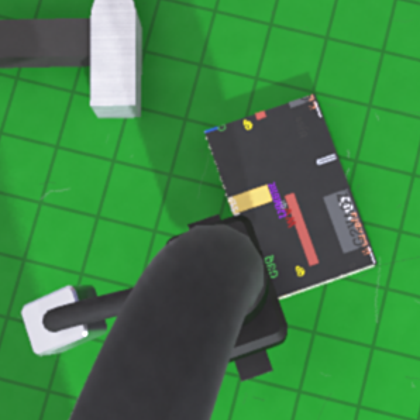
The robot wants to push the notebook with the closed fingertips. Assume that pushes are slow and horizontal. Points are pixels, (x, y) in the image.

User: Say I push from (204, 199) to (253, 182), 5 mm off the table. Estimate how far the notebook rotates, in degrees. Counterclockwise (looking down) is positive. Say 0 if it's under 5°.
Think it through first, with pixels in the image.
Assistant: In the image, it goes mostly right.
The center of mass is at (290, 198).
The push's line passes above the center of mass.
Pushing right, above the center of mass, turns it clockwise.
Answer: -9
